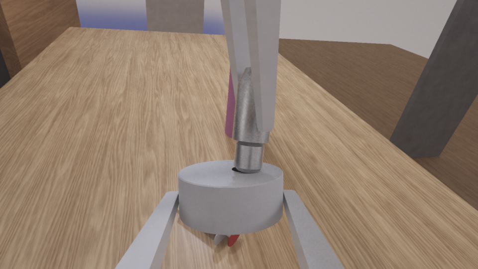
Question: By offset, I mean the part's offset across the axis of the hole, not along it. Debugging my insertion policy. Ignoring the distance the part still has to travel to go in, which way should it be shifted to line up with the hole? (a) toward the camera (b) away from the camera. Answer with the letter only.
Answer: b
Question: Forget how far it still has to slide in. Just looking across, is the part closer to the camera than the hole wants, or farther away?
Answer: closer
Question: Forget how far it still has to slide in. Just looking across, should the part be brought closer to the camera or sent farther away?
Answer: farther away
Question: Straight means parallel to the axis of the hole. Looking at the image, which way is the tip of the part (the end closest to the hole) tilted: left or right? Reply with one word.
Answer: left
